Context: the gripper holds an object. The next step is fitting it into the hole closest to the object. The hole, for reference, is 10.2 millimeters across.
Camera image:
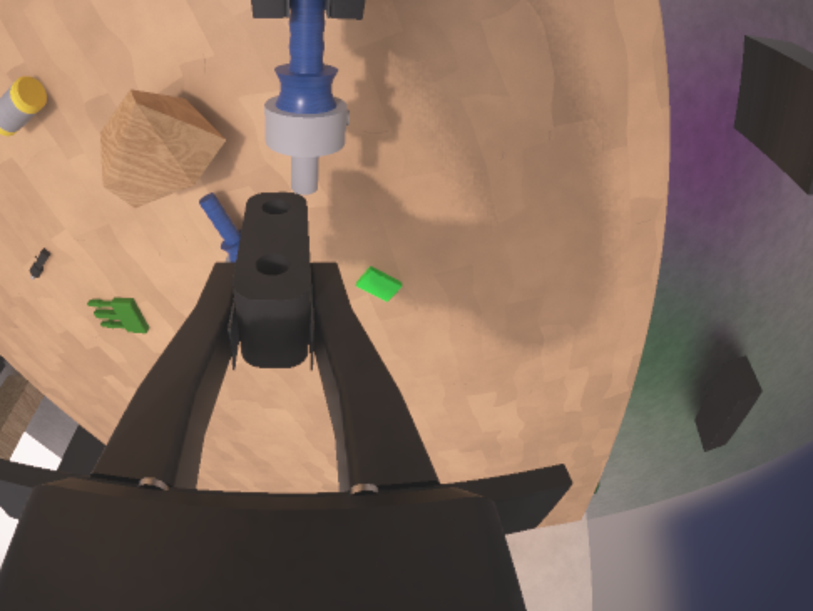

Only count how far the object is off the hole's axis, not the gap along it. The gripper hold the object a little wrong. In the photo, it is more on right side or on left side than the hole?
Right side
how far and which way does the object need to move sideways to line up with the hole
10 mm left
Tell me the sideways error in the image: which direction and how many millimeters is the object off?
Right, 10 mm
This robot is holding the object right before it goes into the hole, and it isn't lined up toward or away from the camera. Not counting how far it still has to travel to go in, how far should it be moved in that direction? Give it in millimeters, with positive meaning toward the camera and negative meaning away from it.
+4 mm
